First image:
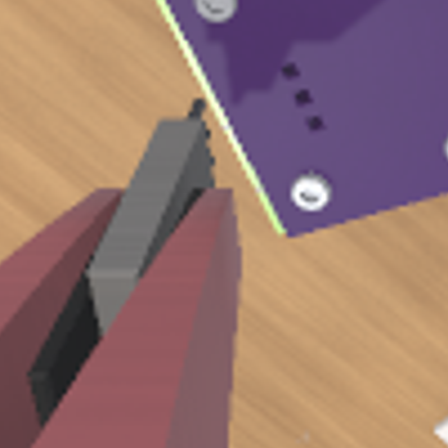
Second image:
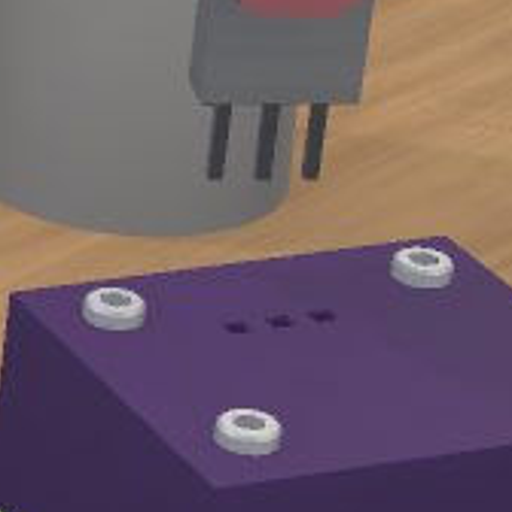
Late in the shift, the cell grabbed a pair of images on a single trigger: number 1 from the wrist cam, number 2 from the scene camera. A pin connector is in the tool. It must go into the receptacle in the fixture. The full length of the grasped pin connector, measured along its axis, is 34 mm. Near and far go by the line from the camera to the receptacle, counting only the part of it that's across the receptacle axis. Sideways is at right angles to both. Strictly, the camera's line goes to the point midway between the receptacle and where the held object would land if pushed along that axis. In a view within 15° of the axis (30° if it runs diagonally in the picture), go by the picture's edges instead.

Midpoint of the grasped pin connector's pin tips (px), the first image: (204, 131)
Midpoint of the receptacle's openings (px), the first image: (302, 98)
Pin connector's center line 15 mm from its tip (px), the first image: (172, 207)
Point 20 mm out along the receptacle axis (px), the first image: (270, 190)
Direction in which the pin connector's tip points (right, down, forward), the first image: [-0.01, -0.54, 0.84]
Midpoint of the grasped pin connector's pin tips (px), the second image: (261, 177)
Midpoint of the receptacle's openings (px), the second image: (279, 320)
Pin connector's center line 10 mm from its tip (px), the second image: (278, 53)
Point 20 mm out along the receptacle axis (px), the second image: (321, 68)
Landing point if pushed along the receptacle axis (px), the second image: (248, 262)
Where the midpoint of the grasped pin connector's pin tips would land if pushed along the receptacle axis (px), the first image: (218, 101)

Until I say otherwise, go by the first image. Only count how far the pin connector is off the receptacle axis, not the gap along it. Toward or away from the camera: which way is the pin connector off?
Away from the camera

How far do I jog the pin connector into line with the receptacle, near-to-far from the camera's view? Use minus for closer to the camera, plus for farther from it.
-4 mm

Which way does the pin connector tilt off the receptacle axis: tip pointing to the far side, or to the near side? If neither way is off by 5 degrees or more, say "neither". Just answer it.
neither

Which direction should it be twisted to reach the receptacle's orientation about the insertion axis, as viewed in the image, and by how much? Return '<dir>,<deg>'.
counterclockwise,18

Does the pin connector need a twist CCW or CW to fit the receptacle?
It needs an 18° twist CCW.

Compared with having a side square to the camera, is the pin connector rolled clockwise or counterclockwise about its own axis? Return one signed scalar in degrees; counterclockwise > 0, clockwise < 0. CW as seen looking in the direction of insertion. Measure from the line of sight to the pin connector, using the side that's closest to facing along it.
27

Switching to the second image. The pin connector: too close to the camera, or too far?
Too far

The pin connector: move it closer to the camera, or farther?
Closer
